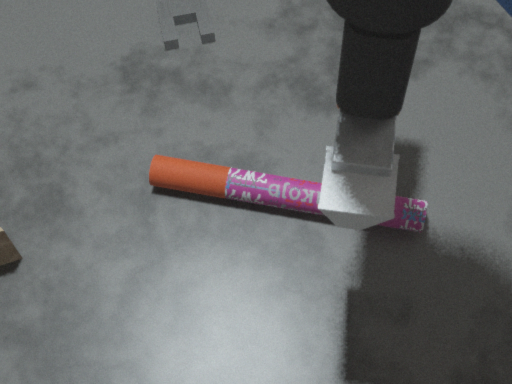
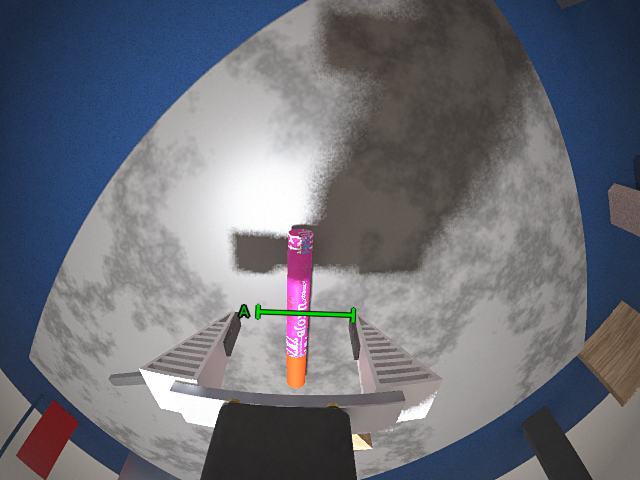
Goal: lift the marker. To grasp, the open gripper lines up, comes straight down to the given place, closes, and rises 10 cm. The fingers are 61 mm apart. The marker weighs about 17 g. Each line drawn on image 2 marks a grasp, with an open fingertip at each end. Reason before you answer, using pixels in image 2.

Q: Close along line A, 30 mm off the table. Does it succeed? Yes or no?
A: Open fingertips: (258, 311) and (353, 315)
Way in: clear.
Between the pads: nothing. They close 14 mm short of it.
Answer: No
